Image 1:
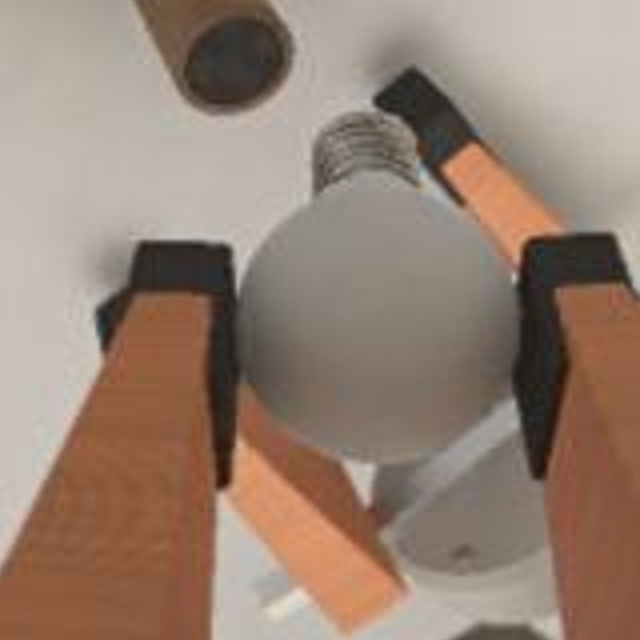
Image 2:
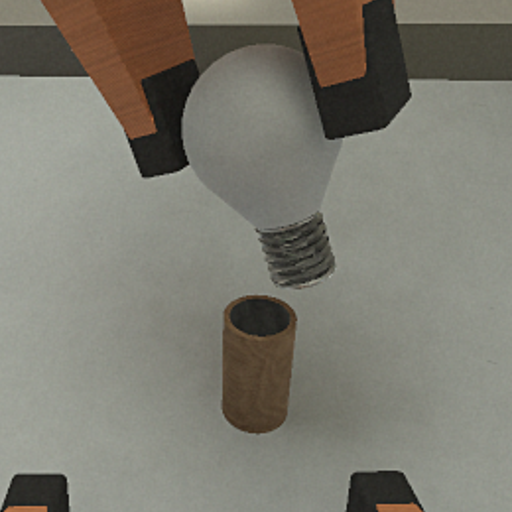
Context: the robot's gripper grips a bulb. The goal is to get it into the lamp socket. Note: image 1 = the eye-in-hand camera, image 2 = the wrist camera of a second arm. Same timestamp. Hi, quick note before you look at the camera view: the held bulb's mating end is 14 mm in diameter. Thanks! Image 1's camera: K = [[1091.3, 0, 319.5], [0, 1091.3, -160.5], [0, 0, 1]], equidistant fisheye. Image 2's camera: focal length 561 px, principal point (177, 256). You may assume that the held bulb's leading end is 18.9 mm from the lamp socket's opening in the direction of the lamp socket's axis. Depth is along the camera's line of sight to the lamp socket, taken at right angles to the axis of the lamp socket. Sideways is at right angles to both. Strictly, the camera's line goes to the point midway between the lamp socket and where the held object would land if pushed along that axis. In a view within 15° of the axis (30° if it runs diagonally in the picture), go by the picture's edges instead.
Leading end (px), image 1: (364, 151)
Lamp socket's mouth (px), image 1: (235, 63)
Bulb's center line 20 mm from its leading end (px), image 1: (372, 252)
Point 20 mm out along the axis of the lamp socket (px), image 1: (285, 144)
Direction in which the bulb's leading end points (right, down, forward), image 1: [-0.01, -0.34, 0.94]
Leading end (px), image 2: (304, 274)
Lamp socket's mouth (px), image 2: (259, 316)
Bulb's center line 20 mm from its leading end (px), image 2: (278, 186)
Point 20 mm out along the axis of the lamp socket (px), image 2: (263, 246)
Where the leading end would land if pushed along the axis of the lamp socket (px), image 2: (296, 343)
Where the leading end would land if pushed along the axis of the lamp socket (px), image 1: (311, 77)

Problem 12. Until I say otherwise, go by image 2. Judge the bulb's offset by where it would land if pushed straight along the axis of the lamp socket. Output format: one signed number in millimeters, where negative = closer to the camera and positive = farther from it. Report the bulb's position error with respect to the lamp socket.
-8

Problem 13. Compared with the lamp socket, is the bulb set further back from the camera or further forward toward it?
Further forward

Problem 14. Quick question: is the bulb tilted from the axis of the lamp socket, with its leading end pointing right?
Yes

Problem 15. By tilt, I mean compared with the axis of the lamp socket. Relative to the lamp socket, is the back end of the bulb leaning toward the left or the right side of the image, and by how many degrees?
Toward the left side, 19.5 degrees

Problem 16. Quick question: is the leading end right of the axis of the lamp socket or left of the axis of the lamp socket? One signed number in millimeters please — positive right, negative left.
+9

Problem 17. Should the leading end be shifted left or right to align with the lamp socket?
Left

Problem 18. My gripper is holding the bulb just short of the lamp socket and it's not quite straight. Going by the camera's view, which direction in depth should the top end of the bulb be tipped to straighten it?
Toward the camera

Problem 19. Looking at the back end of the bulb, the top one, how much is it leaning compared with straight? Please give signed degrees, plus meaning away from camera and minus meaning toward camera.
+8.4°
